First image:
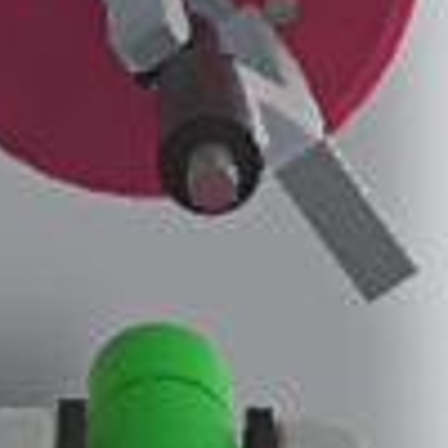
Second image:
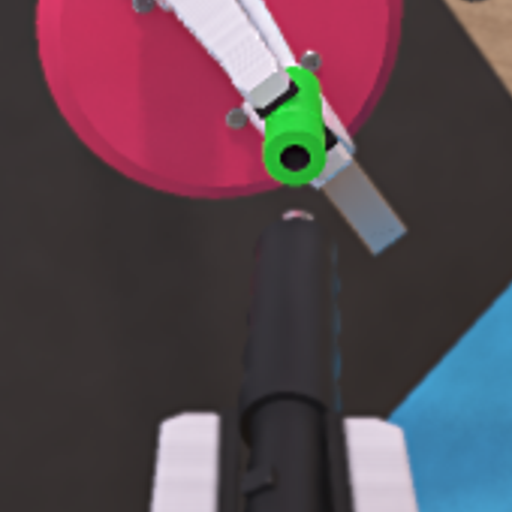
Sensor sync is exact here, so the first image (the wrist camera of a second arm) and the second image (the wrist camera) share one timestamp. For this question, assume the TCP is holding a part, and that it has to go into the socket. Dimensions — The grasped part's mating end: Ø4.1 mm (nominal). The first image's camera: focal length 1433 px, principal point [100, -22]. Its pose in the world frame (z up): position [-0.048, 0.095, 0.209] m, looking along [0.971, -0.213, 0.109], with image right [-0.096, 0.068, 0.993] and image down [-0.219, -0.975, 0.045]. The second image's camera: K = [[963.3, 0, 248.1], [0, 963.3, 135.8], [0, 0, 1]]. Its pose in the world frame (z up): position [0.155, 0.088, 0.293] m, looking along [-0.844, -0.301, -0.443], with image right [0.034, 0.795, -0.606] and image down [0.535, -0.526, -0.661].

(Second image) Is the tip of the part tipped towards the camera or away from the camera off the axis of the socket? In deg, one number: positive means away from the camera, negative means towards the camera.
0.2
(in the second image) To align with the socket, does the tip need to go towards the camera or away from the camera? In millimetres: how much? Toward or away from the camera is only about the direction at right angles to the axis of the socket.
Away, 6.4 mm
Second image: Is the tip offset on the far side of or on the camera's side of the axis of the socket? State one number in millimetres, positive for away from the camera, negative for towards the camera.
-6.4
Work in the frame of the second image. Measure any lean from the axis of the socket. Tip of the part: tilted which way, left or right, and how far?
2.3° to the right
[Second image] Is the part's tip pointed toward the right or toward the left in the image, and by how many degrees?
Toward the right, 2.3°
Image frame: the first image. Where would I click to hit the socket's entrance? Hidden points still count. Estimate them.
[157, 387]
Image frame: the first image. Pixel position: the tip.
[213, 187]
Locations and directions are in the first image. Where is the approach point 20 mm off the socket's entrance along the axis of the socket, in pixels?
[149, 263]
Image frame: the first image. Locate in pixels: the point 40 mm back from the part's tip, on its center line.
[196, 71]
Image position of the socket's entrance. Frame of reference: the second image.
[295, 158]
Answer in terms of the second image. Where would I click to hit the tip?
[297, 224]
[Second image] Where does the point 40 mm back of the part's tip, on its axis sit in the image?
[285, 488]
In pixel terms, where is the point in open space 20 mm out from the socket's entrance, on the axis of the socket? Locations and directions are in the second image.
[297, 233]
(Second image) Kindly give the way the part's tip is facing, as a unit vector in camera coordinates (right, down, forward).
[0.07, -0.46, 0.89]
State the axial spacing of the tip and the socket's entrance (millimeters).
27.9 mm
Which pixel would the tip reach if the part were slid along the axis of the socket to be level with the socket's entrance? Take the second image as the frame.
[294, 118]
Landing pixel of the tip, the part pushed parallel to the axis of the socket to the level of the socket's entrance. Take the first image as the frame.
[242, 340]
